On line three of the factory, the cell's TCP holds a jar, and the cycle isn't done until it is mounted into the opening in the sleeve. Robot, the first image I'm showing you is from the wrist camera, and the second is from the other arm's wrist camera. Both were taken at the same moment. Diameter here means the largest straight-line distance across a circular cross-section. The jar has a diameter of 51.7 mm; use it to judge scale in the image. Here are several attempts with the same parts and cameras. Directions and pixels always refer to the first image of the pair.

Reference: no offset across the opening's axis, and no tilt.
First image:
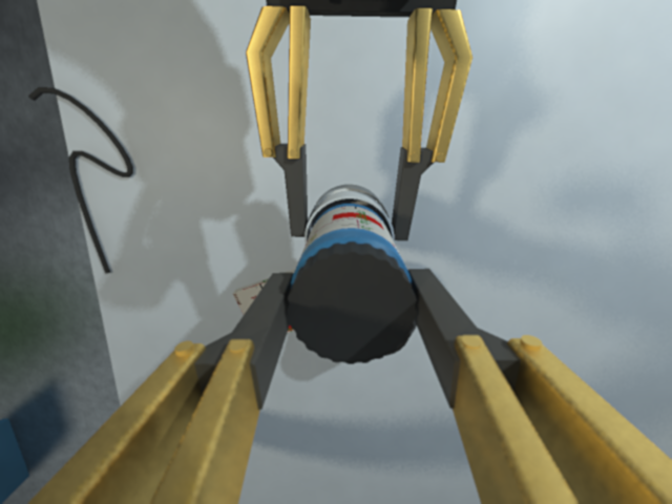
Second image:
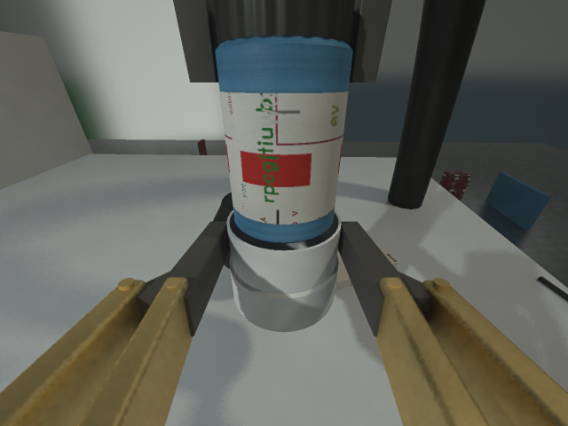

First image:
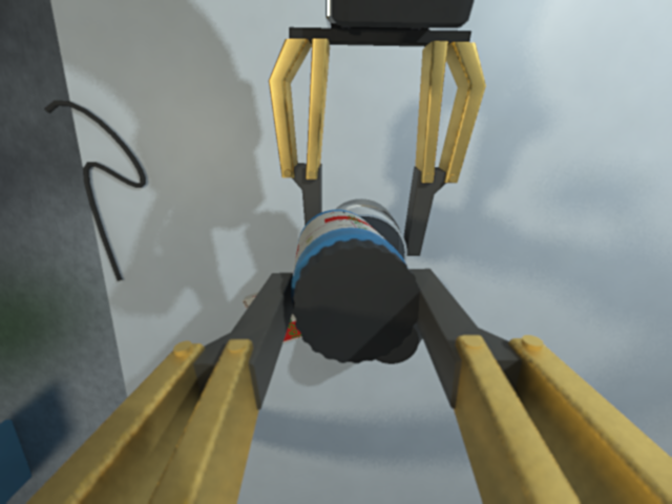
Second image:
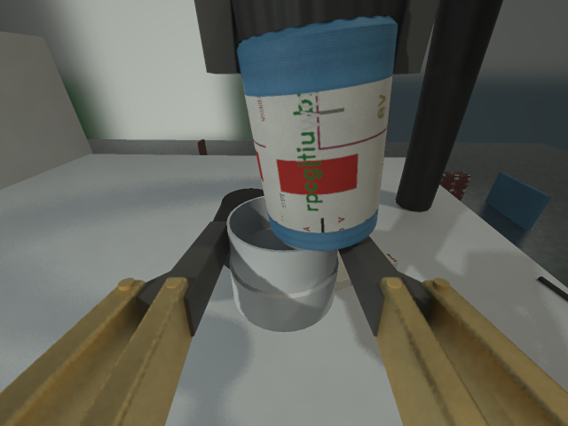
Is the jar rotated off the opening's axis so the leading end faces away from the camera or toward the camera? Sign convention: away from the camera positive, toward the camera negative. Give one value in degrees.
3.3

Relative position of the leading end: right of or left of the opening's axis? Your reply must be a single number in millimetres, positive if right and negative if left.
-18.1

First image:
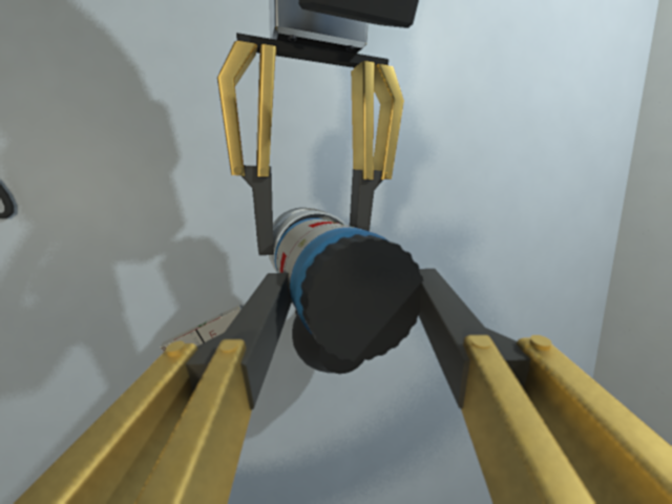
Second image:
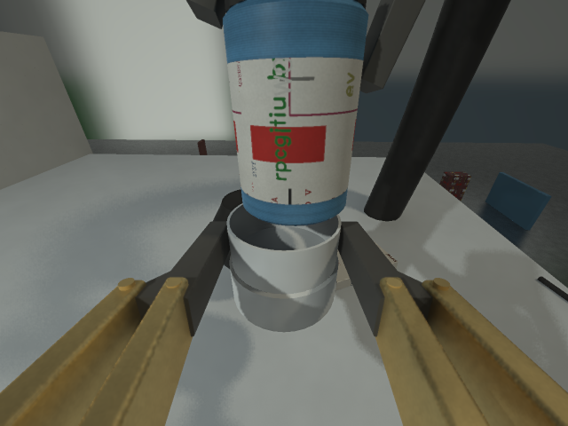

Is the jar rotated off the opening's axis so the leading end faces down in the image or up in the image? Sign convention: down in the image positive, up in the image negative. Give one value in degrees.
-0.3

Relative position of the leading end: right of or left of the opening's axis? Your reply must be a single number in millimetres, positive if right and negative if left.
-5.1

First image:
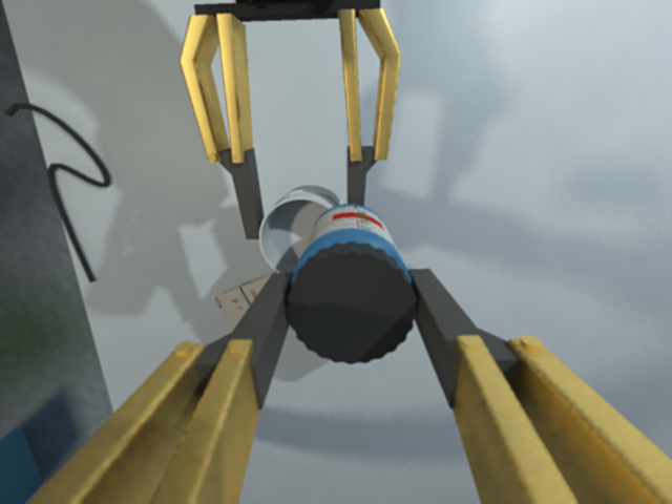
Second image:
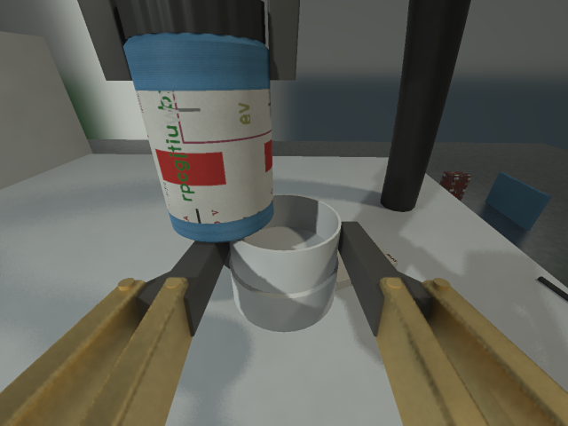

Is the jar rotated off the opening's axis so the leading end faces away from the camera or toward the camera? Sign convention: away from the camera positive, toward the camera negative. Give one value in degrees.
0.1

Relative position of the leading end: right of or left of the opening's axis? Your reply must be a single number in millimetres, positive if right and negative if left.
30.2

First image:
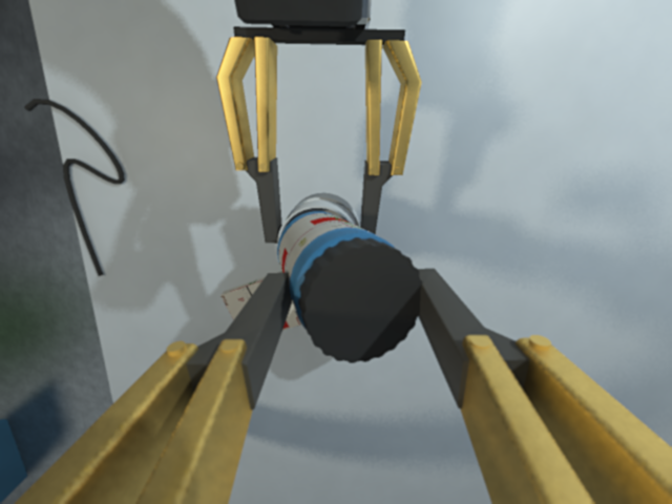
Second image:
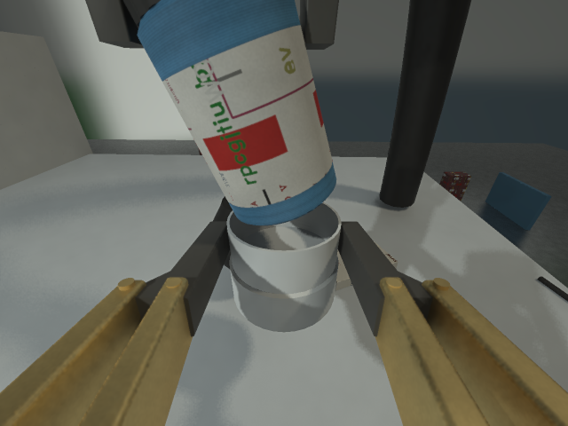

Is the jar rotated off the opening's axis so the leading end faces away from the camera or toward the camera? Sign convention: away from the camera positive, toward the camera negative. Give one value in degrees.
9.8

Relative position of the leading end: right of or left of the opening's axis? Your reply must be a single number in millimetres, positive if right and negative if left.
-1.2
